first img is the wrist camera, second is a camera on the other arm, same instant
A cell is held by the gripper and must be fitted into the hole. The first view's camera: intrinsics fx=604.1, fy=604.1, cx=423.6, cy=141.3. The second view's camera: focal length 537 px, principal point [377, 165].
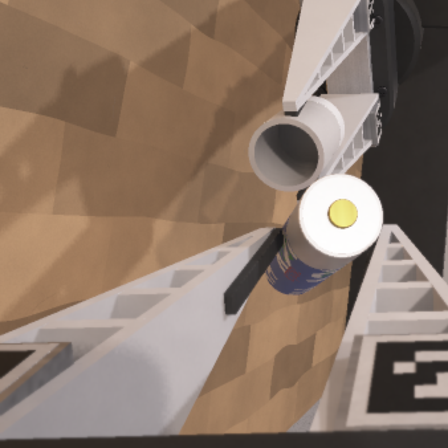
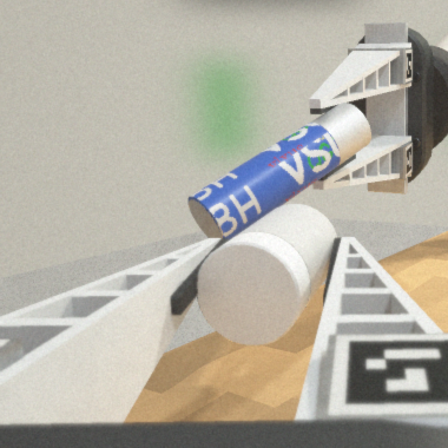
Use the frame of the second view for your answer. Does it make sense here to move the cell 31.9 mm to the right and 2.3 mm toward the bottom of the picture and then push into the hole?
Not yet. Swing the cell's tail end 34 degrees to the left and 24 degrees toward the bottom of the picture, pivoting on its leading end. Then make that move, and guide it straight in.
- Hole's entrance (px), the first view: [286, 155]
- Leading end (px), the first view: [294, 264]
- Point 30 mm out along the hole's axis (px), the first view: [254, 188]
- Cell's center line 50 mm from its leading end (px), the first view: [327, 229]
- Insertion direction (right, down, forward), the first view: [0.06, -0.27, 0.96]
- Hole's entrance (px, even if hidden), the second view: [297, 245]
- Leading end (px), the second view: [205, 222]
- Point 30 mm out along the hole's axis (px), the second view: [325, 217]
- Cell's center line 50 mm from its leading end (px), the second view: [324, 143]
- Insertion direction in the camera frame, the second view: [-0.16, 0.16, -0.97]
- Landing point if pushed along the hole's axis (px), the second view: [189, 231]
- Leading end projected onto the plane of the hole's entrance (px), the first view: [301, 250]

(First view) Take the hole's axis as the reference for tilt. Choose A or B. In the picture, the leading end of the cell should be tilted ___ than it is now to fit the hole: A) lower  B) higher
B

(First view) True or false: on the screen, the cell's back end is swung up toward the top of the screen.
True

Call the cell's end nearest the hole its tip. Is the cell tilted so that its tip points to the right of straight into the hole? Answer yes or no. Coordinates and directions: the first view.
no

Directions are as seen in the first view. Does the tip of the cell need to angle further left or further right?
Further right
